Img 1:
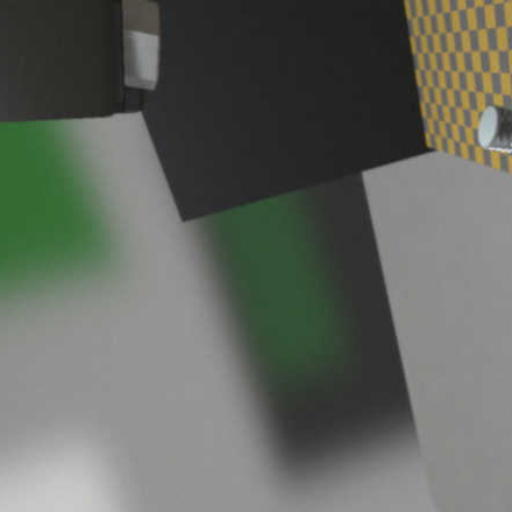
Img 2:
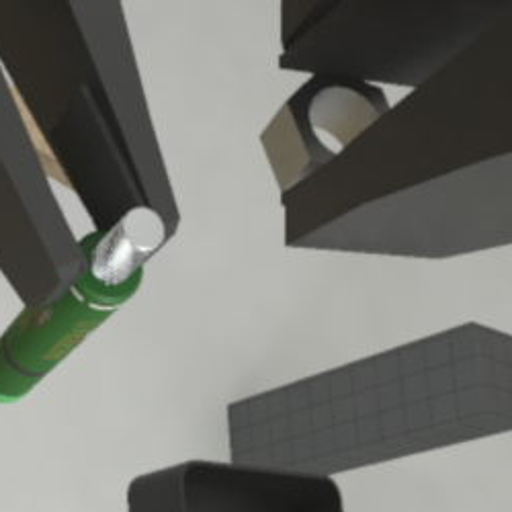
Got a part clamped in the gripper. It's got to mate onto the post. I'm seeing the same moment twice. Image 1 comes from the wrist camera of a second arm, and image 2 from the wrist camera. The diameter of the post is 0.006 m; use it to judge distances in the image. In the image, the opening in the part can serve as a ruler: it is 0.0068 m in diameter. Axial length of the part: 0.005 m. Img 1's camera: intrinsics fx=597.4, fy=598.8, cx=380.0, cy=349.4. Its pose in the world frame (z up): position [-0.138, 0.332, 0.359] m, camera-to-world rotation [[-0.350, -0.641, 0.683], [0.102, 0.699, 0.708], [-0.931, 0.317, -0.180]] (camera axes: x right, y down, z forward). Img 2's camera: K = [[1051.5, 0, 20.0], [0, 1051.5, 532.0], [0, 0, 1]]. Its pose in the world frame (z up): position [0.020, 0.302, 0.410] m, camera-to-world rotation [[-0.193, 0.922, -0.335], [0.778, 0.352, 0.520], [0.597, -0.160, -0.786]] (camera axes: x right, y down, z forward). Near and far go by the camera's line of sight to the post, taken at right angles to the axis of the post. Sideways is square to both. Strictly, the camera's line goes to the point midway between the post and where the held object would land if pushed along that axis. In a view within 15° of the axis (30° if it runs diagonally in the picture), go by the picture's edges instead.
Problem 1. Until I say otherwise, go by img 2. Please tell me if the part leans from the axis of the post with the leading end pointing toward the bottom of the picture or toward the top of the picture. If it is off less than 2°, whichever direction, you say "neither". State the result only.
down
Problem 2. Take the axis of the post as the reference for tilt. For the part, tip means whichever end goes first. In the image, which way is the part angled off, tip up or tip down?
Tip down
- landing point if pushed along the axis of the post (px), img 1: x=456, y=98
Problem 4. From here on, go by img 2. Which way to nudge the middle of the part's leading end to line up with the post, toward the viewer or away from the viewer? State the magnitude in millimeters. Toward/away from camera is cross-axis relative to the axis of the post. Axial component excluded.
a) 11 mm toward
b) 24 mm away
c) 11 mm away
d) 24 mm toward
c
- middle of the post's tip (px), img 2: x=143, y=228
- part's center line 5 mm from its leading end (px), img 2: x=346, y=123
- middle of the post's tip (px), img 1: x=487, y=126
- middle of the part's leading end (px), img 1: x=156, y=48
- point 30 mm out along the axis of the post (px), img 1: x=273, y=93
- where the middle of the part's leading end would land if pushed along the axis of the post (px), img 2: x=125, y=324
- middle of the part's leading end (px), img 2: x=315, y=159
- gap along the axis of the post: 45 mm
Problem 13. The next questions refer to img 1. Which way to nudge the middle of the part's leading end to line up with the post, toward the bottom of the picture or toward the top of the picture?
down
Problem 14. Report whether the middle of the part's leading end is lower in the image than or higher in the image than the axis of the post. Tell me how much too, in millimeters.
3 mm higher
